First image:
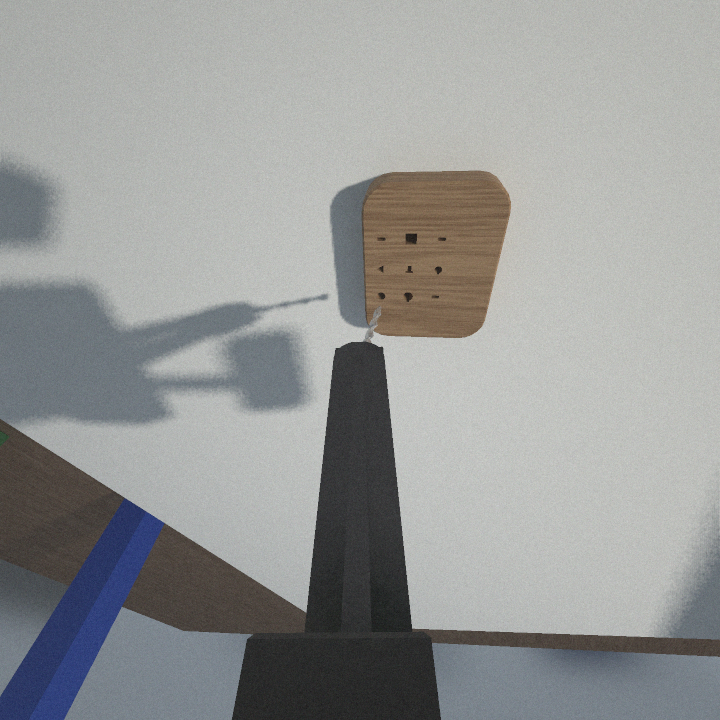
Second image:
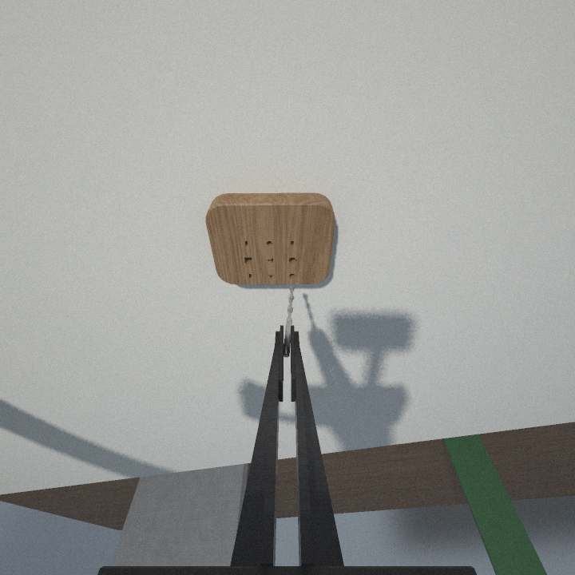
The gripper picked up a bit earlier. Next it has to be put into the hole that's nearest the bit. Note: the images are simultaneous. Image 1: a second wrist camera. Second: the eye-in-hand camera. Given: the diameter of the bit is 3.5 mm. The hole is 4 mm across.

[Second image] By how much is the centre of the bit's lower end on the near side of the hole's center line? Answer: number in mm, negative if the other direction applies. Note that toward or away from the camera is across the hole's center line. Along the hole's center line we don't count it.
-0.1
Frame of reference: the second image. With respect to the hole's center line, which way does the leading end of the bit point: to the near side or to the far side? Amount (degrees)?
6.6° to the near side
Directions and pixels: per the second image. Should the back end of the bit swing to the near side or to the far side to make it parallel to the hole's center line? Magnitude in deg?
6.6° to the near side
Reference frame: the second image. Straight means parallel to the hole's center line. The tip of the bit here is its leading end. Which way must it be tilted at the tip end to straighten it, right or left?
left
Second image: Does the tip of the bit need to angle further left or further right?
Further left
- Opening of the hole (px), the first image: (381, 296)
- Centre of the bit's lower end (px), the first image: (379, 309)
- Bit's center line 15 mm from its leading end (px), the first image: (373, 325)
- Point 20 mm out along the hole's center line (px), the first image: (378, 320)
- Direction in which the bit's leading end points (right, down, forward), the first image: [0.22, -0.59, 0.77]
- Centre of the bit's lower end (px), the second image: (292, 287)
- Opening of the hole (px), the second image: (292, 276)
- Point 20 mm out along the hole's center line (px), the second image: (292, 296)
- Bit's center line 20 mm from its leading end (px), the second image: (290, 311)
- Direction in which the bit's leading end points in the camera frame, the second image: [0.08, -0.74, 0.67]
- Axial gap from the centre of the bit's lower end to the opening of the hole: 11.2 mm
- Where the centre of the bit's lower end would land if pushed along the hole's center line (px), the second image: (292, 276)
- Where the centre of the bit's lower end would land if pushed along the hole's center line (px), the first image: (380, 296)
